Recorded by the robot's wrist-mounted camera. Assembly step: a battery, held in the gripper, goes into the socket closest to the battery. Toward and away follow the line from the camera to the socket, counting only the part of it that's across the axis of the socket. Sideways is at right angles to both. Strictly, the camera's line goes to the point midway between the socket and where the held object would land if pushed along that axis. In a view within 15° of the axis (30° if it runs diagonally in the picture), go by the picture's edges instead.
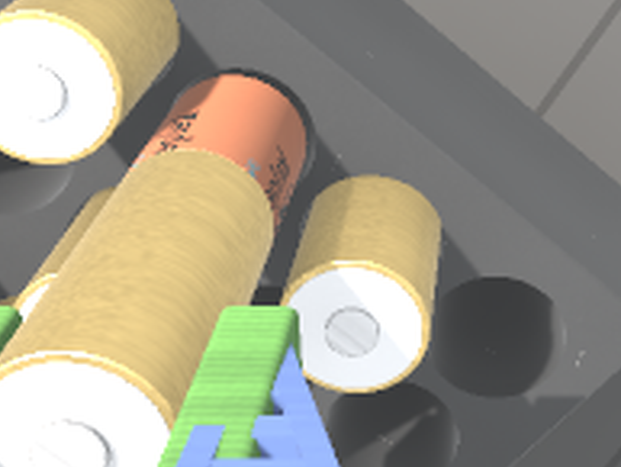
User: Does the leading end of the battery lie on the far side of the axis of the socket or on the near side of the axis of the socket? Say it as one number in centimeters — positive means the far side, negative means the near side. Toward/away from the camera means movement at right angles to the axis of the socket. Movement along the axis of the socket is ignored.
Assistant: 0.04
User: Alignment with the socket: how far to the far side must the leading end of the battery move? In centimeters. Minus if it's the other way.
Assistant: -0.04
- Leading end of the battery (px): [237, 139]
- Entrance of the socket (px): [241, 138]
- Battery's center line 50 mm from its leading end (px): [136, 328]
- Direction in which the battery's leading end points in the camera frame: [0.00, -0.31, 0.95]
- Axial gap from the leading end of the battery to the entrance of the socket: 0.02 cm
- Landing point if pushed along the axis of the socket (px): [237, 138]
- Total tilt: 0°
